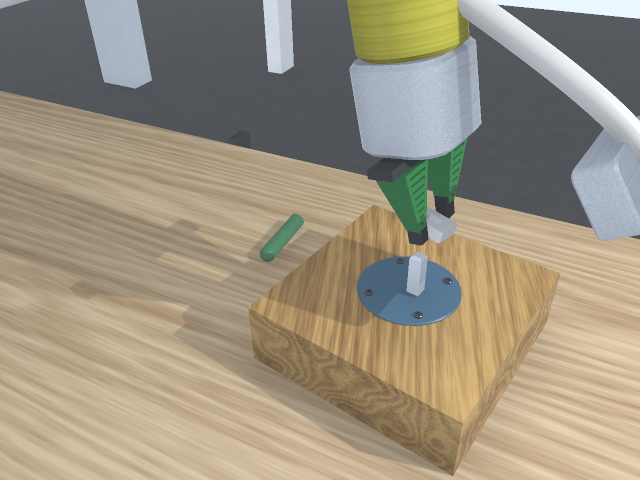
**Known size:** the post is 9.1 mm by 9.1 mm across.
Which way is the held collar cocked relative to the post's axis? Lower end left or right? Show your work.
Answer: Lower end at x=429, y=228
10 mm back along its center line: x=435, y=215
If it were straight, that would be at x=430, y=215
The difference has a component of 5.1 px right
At about 1.58 px/mm, that's 5.1 / 1.58 = 3.2 mm
Its back end leans asin(3.2 / 10) = 19° that way, so its lower end points left
So: Left

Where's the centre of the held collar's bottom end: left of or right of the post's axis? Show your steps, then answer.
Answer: Lower end at x=429, y=228, post at x=418, y=254
Gap along the axis ≈ 21.9 mm
Pushed straight on, it lands at x=426, y=255
Its miss has a component of 7.3 px right
Scale that way ≈ 1.5 px/mm
Offset = 7.3 / 1.5 = 4.9 mm
So: Right

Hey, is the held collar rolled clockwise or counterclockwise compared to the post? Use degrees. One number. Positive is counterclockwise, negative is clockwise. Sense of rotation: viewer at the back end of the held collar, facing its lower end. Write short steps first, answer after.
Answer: Across its lower end, its midline runs from x=412, y=218 to x=446, y=239
Matched to the post, that would run from x=412, y=218 to x=446, y=239
So it's rolled about 0°
So: 0

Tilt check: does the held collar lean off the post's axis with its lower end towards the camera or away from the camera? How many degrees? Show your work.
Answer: Lower end at x=429, y=228
10 mm back along its center line: x=435, y=215
If it were straight, that would be at x=430, y=215
The difference has a component of 1.4 px away from the camera
At about 0.85 px/mm, that's 1.4 / 0.85 = 1.6 mm
Its back end leans asin(1.6 / 10) = 9° that way, so its lower end points towards the camera
So: Towards, 9°

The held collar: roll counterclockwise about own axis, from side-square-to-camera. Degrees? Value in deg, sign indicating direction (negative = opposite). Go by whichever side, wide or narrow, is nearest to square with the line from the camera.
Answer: -15

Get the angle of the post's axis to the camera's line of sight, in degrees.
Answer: 53°
